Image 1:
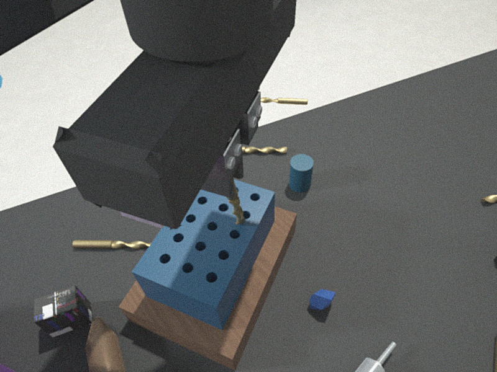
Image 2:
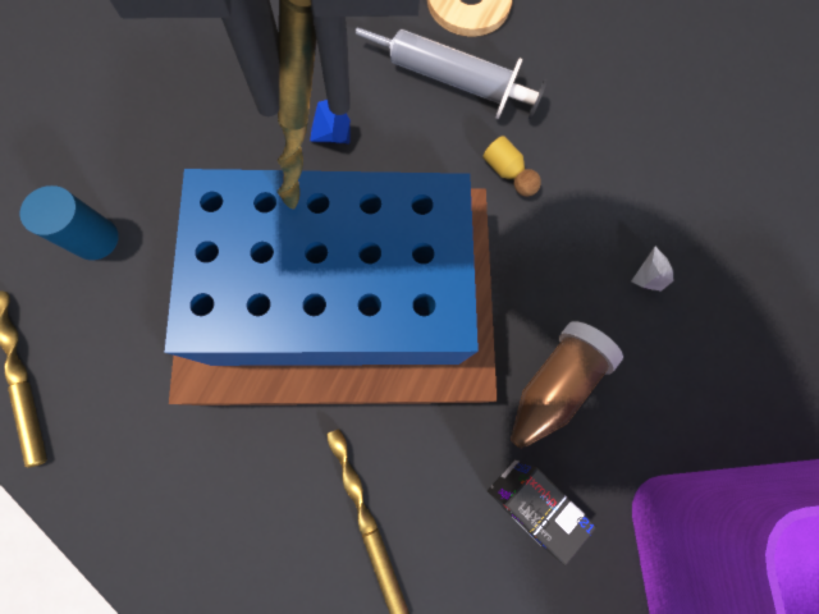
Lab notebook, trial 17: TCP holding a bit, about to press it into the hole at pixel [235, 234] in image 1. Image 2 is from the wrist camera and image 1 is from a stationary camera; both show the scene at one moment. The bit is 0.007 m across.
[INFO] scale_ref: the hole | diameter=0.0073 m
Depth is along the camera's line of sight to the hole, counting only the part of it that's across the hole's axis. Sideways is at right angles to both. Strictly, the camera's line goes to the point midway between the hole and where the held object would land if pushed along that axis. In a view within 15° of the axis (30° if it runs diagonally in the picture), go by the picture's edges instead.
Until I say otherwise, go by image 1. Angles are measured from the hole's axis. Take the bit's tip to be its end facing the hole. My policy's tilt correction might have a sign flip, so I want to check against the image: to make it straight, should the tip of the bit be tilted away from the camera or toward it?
The tip should be tilted toward the camera.

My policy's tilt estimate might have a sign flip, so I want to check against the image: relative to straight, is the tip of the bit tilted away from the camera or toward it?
The tip is tilted away from the camera.

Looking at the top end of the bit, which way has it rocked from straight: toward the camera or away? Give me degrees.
Toward the camera, 12°

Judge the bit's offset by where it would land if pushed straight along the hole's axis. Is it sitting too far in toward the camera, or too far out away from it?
Too far out away from it

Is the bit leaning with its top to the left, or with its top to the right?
Top to the left

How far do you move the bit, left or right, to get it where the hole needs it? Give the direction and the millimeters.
4.7 mm left
